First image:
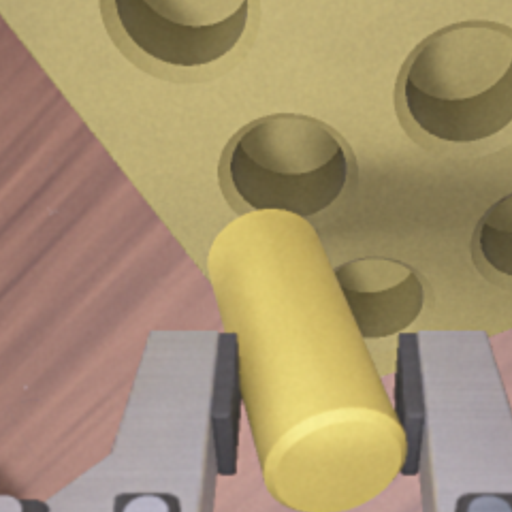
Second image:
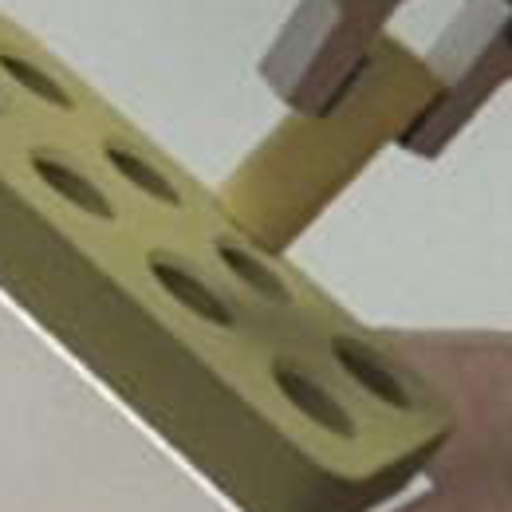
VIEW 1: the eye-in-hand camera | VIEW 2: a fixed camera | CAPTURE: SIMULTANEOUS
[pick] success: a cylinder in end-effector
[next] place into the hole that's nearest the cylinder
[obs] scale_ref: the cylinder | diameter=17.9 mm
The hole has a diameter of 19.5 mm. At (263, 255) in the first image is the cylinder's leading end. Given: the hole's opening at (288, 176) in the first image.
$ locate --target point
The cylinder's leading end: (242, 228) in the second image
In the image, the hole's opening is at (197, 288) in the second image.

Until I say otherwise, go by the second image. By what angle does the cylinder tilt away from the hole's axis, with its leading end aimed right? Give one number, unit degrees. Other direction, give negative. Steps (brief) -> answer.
Leading end at (242, 228)
30 mm back along its center line: (352, 113)
If it were straight, that would be at (333, 104)
The difference has a component of 20.3 px right
At about 5.37 px/mm, that's 20.3 / 5.37 = 3.8 mm
Its back end leans asin(3.8 / 30) = 7° that way, so its leading end points left
Answer: -7
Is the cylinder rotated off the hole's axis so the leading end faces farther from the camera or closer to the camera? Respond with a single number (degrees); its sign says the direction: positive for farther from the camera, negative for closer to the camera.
-12
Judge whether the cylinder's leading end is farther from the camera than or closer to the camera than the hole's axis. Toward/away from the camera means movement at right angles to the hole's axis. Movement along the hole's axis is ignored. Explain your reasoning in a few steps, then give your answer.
The second image: leading end at (242, 228), hole at (197, 288)
The first image: leading end at (263, 255), hole at (288, 176)
Let g be the gap along the axis, d the offset away from the second image's camera, and s the offset to the right in the second image
s ≈ 0.2 mm
In the second image it looks 14.2 mm out along the axis: 0.94 g + 0.34 d = 14.2
In the first image it looks 12.3 mm out along the axis: 0.54 g - 0.61 d + 0.58 s = 12.3
Solving: g = 16.9 mm, d = -5.0 mm
Answer: closer
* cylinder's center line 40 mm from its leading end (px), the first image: (325, 432)
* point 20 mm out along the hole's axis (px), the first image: (285, 249)
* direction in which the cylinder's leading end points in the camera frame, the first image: [-0.24, -0.63, 0.74]
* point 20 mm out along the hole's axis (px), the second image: (255, 208)
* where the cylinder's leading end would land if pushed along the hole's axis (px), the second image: (192, 296)
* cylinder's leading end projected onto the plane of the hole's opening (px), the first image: (268, 194)
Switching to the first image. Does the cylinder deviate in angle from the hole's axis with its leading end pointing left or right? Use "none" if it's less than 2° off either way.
left
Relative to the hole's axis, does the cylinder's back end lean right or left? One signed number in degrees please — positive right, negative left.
13
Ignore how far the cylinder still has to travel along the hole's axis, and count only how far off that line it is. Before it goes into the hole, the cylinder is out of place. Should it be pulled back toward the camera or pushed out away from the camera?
Pulled back
